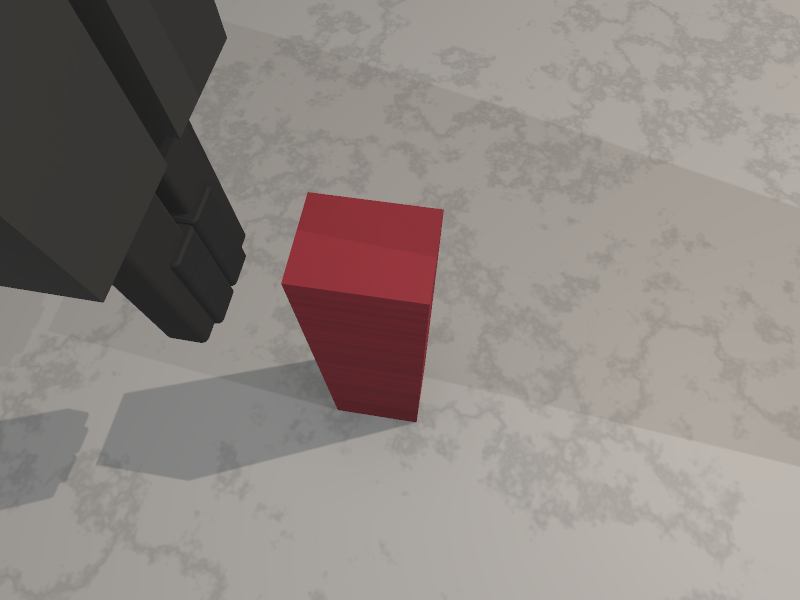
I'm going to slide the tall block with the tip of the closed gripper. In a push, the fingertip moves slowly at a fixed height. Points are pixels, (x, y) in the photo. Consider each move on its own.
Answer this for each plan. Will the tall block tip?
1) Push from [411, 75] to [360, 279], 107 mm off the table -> Yes.
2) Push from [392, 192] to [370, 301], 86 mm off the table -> Yes.
